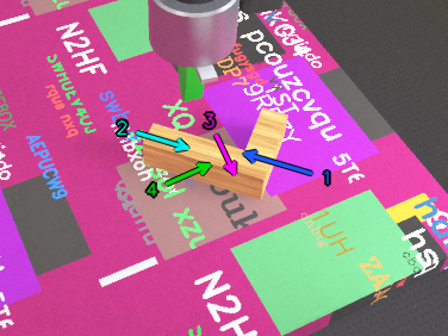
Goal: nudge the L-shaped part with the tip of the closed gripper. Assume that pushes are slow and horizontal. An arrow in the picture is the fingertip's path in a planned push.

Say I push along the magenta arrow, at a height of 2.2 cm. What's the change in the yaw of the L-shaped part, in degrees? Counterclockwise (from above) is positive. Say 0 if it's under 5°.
32
